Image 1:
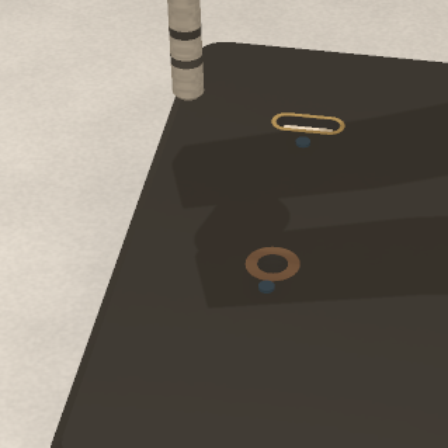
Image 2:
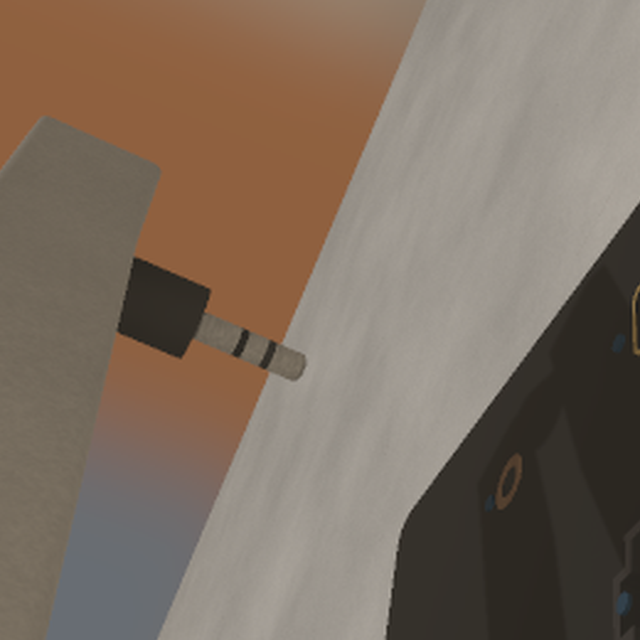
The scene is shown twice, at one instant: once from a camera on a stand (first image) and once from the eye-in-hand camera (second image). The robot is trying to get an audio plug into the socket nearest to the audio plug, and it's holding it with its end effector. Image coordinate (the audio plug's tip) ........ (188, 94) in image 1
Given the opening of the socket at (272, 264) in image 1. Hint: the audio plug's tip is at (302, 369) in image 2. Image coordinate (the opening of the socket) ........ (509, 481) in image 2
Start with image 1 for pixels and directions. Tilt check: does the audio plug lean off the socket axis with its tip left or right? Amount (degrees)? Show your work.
Tip at (188, 94)
10 mm back along its center line: (184, 13)
If it were straight, that would be at (184, 15)
The difference has a component of 0.3 px left
At about 9.35 px/mm, that's 0.3 / 9.35 = 0.0 mm
Its rear end leans asin(0.0 / 10) = 0° that way
Final answer: 0 degrees

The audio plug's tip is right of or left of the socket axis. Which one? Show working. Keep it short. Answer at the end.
Tip at (188, 94), socket at (272, 264)
Gap along the axis ≈ 26.0 mm
Pushed straight in, it lands at (197, 276)
Its miss has a component of 75.9 px left
Scale that way ≈ 8.2 px/mm
Offset = 75.9 / 8.2 = 9.3 mm
Final answer: left

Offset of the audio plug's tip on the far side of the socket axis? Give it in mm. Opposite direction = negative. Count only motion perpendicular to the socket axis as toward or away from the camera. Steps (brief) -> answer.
Image 1: tip at (188, 94), socket at (272, 264)
Image 2: tip at (302, 369), socket at (509, 481)
Let g be the gap along the axis, d the offset away from image 1's camera, and s the offset to the right in image 1
s ≈ -9.3 mm
In image 1 it looks 18.8 mm out along the axis: 0.78 g + 0.62 d + 0.02 s = 18.8
In image 2 it looks 27.4 mm out along the axis: 0.95 g - 0.19 d - 0.25 s = 27.4
Solving: g = 26.0 mm, d = -2.1 mm
Final answer: -2.1
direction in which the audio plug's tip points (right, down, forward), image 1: [-0.04, 0.76, 0.65]
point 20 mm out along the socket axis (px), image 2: (350, 422)
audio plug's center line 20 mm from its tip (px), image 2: (148, 303)
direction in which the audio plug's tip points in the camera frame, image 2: [0.90, 0.40, 0.17]
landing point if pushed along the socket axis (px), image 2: (498, 443)

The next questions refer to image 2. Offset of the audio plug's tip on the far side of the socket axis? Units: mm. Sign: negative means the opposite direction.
8.7

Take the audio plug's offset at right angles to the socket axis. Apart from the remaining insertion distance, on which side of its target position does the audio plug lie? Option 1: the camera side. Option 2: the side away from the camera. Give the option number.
2
